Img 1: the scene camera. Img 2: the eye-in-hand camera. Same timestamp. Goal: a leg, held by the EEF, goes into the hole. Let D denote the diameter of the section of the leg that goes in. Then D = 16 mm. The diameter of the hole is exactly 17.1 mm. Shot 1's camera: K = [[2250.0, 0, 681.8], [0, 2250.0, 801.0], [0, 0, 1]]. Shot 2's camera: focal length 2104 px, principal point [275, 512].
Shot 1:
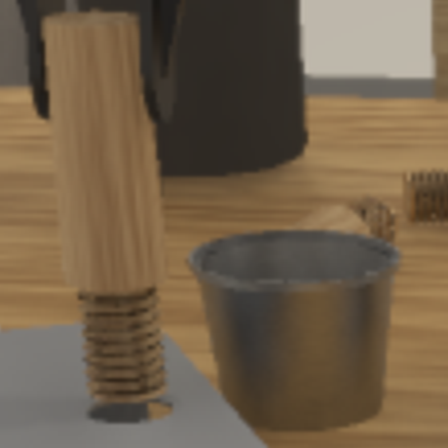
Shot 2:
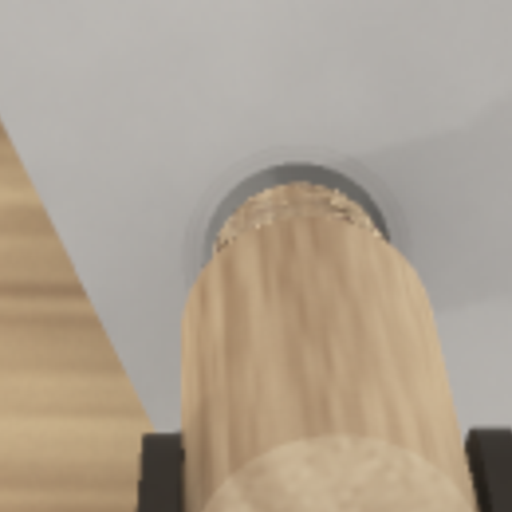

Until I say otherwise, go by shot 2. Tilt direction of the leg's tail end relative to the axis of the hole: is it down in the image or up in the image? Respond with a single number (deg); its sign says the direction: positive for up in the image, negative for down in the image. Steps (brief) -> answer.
Tip at [298, 267]
50 mm back along its center line: [321, 457]
If it were straight, that would be at [321, 457]
The difference has a component of 0.0 px down in the image
At about 14.06 px/mm, that's 0.0 / 14.06 = 0.0 mm
Its tail end leans asin(0.0 / 50) = 0° that way
So: 0
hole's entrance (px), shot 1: [129, 406]
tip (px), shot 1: [127, 391]
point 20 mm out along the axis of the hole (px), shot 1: [119, 307]
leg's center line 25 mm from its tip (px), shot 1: [115, 266]
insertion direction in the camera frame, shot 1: [-0.02, 0.88, 0.47]
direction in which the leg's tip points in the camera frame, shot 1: [-0.02, 0.88, 0.47]
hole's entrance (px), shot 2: [297, 259]
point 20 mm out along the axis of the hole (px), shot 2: [305, 320]
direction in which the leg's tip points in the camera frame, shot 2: [-0.02, -0.36, 0.93]
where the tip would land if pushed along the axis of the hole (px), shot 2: [297, 259]
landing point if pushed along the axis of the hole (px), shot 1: [129, 406]
